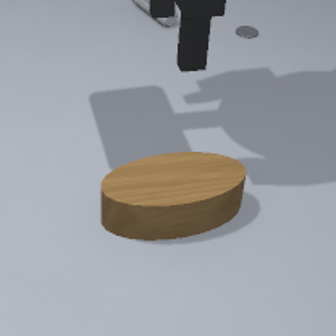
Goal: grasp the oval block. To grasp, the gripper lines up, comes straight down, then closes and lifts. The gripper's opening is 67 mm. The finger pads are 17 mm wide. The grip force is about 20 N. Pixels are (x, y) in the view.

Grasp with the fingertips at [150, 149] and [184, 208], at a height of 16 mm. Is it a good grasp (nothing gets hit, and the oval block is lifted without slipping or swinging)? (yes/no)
no
